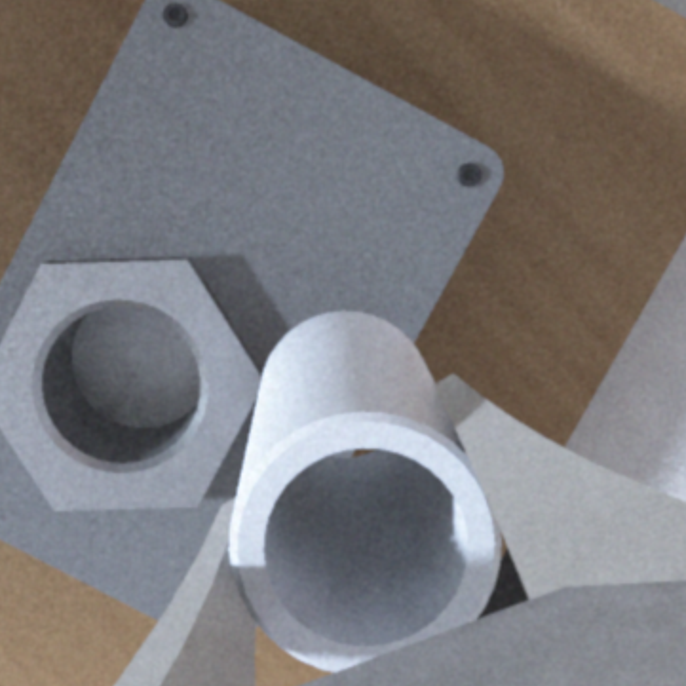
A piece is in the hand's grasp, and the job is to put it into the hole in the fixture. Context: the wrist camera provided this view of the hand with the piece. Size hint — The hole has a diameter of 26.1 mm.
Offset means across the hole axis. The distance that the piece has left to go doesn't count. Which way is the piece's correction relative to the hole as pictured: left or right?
Left
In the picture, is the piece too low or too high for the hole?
It's too high in the picture.
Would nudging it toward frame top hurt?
Yes
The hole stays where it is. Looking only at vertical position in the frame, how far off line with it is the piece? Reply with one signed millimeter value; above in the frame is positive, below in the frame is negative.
+1.4 mm
